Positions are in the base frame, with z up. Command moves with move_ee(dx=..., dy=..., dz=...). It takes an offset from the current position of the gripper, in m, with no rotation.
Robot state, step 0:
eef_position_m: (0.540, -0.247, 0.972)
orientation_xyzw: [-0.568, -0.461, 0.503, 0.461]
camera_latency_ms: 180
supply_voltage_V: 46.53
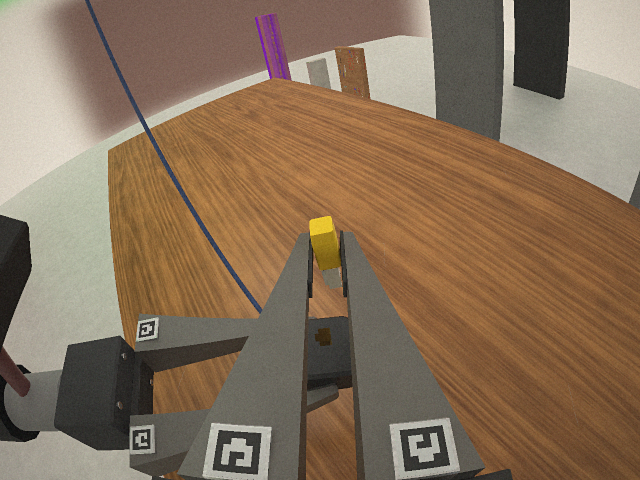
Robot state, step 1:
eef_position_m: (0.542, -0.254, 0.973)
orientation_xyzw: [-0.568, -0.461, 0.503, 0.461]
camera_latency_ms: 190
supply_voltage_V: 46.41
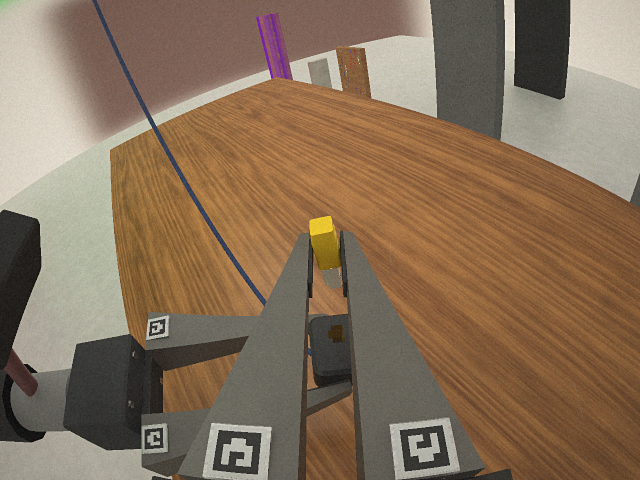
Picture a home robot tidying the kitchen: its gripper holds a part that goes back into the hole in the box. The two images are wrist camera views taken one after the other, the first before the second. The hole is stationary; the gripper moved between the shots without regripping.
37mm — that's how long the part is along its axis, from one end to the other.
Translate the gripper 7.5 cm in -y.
move_ee(dx=0.000, dy=-0.075, dz=0.000)
